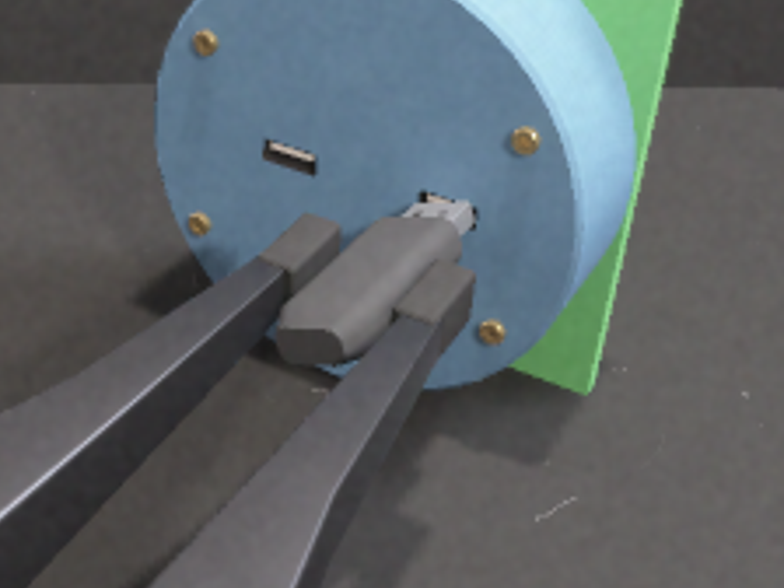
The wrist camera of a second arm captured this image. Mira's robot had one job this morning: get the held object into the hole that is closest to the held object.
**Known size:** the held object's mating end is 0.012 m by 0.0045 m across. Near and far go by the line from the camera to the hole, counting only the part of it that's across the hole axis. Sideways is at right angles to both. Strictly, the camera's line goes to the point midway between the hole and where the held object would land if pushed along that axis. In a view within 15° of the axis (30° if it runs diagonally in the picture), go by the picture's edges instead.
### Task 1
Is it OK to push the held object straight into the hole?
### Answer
No. Roll the held object 20.3° clockwise, as seen from its back end. Then push it straight in.
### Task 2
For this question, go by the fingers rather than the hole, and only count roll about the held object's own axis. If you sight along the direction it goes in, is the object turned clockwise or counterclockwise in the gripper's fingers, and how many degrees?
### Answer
Counterclockwise, 20.3 degrees
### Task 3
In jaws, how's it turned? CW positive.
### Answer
-20.3°
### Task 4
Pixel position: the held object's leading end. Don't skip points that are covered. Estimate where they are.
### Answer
(445, 212)
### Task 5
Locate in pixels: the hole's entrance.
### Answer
(447, 210)
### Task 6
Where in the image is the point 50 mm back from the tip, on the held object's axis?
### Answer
(318, 338)
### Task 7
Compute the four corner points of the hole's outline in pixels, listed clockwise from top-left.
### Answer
(419, 189), (478, 208), (475, 231), (416, 211)
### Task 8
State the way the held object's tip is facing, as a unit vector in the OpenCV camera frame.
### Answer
[0.49, -0.43, 0.76]
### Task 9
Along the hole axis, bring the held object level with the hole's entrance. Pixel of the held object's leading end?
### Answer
(447, 210)
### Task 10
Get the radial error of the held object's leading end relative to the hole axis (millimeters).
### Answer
0.0 mm
